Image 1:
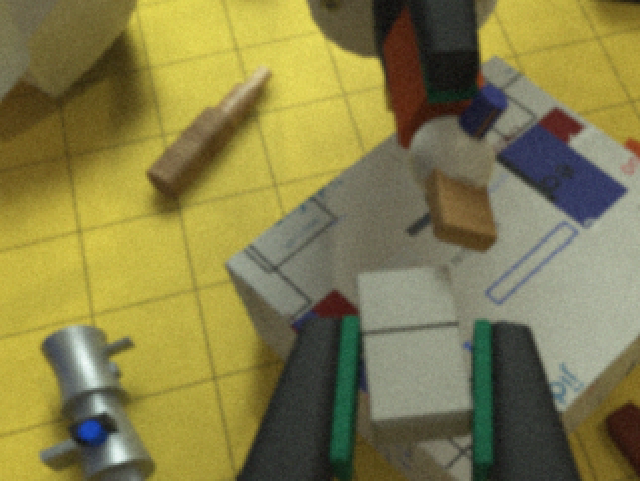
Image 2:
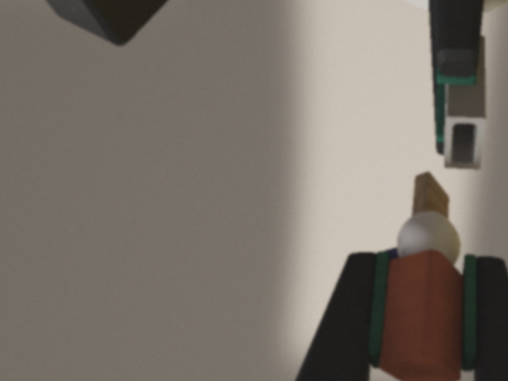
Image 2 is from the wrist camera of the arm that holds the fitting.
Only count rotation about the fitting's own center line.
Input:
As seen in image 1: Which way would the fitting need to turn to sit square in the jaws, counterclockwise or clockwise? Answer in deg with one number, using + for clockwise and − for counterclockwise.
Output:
-30
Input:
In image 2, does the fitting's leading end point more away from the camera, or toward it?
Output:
Away
